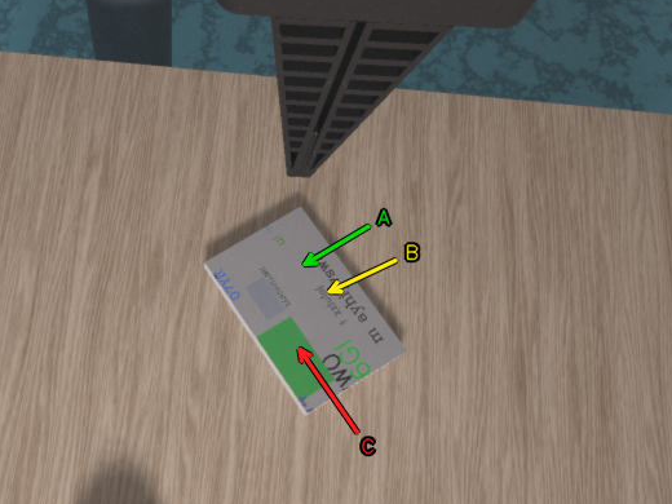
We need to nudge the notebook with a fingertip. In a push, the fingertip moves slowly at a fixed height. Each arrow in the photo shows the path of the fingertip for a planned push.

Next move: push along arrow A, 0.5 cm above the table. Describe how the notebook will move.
It slides, and turns counterclockwise by about 15° (seen from above).
